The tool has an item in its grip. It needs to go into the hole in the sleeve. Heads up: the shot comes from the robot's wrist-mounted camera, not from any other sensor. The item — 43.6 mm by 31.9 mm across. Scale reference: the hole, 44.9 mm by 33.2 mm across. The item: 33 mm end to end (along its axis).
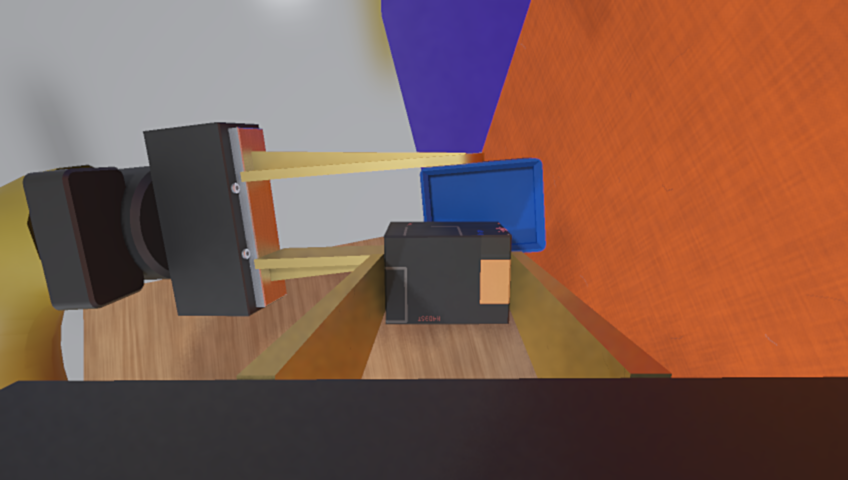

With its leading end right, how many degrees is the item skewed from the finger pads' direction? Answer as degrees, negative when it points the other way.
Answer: -2
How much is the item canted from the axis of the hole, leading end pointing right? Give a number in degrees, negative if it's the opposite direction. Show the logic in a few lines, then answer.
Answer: Leading end at (444, 259)
30 mm back along its center line: (447, 278)
If it were straight, that would be at (441, 278)
The difference has a component of 5.3 px right
At about 2.84 px/mm, that's 5.3 / 2.84 = 1.9 mm
Its back end leans asin(1.9 / 30) = 4° that way, so its leading end points left
So: -4
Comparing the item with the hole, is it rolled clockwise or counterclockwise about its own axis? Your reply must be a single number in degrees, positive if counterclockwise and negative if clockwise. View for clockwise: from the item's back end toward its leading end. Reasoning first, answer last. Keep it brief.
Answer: Across its leading end, its midline runs from (392, 259) to (495, 259)
Matched to the hole, that would run from (393, 263) to (495, 255)
So it's rolled about 5° clockwise
So: -5
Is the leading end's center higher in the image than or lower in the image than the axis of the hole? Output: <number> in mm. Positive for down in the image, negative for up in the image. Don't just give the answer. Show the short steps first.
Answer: Leading end at (444, 259), hole at (483, 210)
Gap along the axis ≈ 12.4 mm
Pushed straight in, it lands at (444, 253)
Its miss has a component of 43.6 px down in the image
Scale that way ≈ 2.28 px/mm
Offset = 43.6 / 2.28 = 19.1 mm
So: 19.1
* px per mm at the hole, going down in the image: 2.3
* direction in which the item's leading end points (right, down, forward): [0.01, -0.19, 0.98]
